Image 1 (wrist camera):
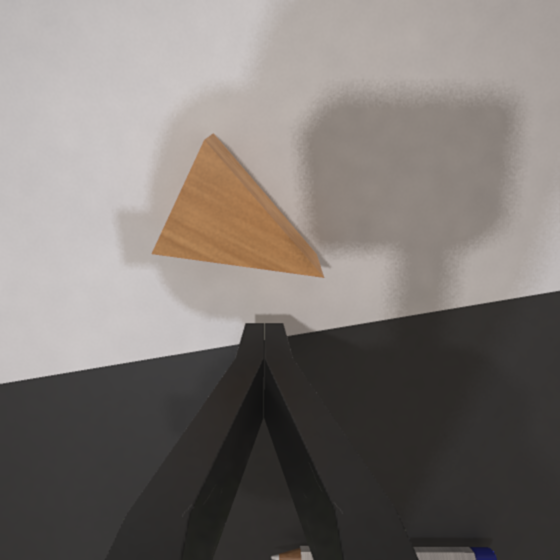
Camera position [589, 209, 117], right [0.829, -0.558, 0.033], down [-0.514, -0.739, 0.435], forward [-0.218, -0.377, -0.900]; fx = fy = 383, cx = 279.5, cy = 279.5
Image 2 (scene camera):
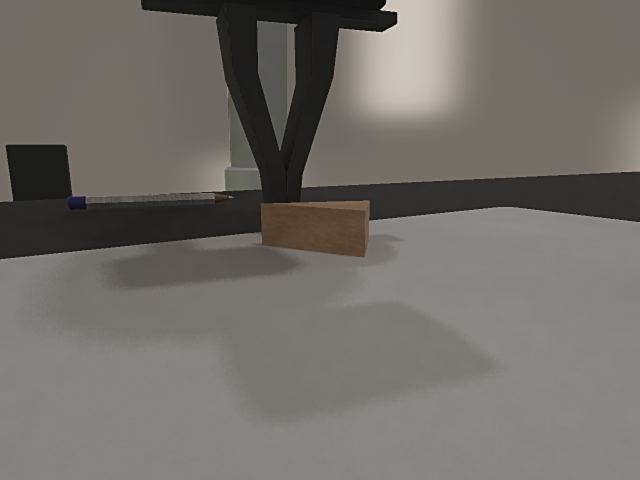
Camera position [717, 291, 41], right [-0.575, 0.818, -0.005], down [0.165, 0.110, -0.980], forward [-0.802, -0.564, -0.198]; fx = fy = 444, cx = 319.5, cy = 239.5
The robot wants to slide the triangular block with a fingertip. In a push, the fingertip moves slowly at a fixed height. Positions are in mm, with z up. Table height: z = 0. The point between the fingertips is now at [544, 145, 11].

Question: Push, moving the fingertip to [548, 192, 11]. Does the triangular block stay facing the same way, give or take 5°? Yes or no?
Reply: No

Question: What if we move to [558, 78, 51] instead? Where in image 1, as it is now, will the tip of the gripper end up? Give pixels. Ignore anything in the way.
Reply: [425, 555]
